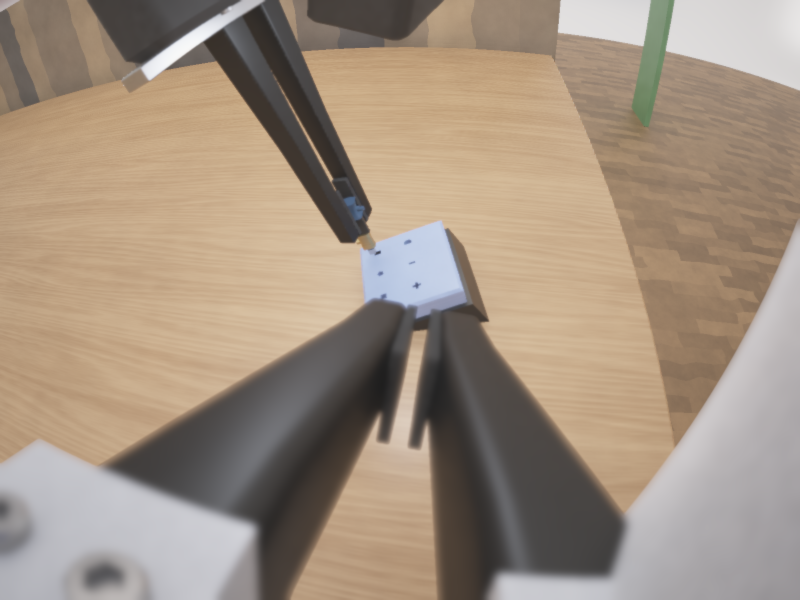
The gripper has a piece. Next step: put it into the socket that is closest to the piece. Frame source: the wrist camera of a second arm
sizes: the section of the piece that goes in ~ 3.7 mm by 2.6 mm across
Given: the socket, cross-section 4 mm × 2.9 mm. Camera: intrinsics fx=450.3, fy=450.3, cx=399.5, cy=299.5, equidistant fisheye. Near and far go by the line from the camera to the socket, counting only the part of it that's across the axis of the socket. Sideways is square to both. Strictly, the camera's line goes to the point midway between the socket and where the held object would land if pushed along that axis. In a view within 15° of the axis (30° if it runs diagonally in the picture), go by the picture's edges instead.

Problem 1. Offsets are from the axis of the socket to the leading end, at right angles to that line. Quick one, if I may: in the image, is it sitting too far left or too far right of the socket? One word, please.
left
